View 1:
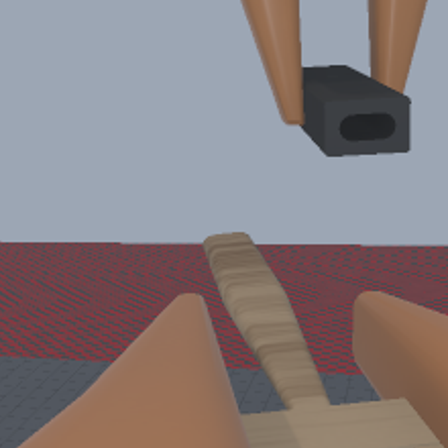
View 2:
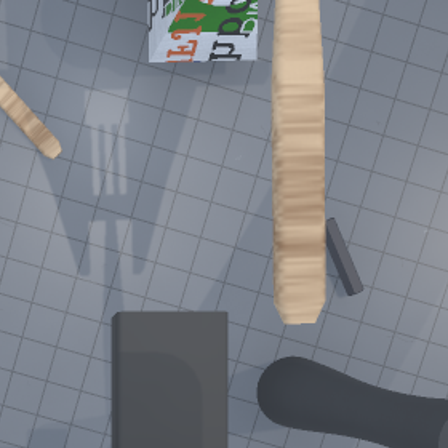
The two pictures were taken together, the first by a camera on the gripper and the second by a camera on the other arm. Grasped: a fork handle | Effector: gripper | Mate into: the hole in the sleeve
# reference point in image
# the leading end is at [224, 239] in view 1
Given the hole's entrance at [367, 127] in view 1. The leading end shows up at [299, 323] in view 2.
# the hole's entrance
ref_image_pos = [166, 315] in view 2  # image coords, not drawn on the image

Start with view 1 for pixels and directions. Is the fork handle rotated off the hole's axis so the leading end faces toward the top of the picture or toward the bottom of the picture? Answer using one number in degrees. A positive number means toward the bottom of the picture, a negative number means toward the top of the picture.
5

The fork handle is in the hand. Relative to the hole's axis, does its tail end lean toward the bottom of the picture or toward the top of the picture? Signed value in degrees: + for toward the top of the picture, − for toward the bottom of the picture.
5

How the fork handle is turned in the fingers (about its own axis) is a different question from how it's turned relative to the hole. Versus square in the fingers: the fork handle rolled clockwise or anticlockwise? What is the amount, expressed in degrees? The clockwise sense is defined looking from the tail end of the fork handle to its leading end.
Anticlockwise, 5 degrees

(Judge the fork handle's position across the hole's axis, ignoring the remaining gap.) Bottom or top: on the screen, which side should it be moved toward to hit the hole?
top

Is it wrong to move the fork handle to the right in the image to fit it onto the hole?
No

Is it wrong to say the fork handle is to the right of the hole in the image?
Yes

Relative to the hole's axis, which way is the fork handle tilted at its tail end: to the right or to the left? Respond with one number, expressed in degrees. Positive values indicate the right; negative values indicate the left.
2
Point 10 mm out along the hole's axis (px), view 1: [380, 137]
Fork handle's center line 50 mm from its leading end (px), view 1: [263, 316]
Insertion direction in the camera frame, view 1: [0.02, -0.24, 0.97]
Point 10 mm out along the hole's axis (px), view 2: [166, 249]
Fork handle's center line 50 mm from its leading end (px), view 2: [297, 37]
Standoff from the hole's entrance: 1 mm
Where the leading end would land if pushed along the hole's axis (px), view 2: [299, 326]
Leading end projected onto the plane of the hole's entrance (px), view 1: [224, 238]

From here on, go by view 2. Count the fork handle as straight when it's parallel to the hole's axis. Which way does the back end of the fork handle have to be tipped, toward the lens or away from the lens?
Away from the lens

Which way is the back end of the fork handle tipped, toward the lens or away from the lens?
Toward the lens
